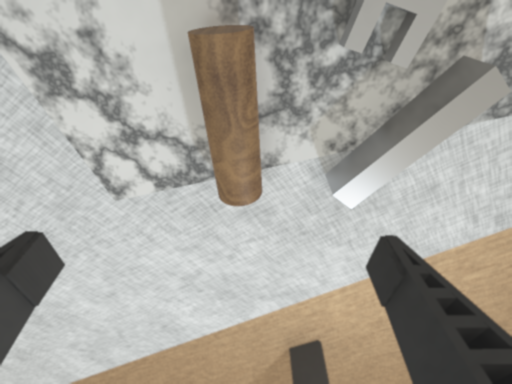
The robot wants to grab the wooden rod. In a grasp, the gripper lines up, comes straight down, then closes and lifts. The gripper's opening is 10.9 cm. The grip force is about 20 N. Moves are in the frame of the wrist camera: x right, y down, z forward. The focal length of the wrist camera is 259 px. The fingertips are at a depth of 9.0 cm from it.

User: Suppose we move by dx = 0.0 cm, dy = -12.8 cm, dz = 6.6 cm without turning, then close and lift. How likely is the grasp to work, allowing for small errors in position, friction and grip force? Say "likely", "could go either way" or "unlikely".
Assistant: could go either way

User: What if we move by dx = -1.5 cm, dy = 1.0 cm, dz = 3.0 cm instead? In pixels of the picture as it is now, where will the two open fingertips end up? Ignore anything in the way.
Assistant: (73, 255) and (311, 257)

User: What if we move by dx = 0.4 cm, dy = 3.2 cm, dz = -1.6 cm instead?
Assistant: (25, 377) and (408, 374)

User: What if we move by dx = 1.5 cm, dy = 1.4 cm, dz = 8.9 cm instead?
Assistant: (178, 240) and (336, 242)
